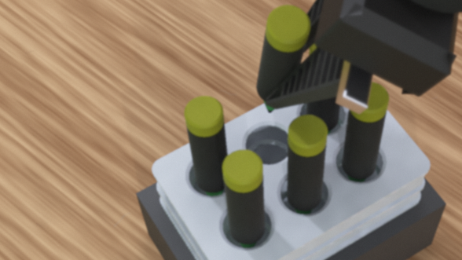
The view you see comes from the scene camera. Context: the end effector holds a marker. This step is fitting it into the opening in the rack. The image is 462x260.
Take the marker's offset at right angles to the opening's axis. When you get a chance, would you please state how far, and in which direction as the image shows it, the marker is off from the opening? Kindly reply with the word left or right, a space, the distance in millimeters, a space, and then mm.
right 0.9 mm
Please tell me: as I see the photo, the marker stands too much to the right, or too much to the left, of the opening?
Too much to the right
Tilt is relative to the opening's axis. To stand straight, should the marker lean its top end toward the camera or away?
away
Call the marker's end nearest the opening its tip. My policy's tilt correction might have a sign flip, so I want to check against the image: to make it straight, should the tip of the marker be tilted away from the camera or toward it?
The tip should be tilted toward the camera.
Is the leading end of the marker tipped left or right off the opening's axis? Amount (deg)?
Left, 5.1°
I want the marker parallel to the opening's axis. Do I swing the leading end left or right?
Right
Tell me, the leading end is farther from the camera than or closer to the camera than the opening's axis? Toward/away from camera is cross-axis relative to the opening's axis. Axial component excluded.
Farther
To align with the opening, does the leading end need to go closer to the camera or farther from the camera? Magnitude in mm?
Closer, 5.3 mm
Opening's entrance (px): (268, 143)
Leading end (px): (269, 111)
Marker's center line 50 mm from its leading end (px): (279, 66)
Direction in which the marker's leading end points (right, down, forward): [-0.09, 0.34, 0.94]
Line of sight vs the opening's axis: 31.0°
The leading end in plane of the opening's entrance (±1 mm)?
No
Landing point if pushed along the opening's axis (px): (270, 134)
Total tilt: 11.8°
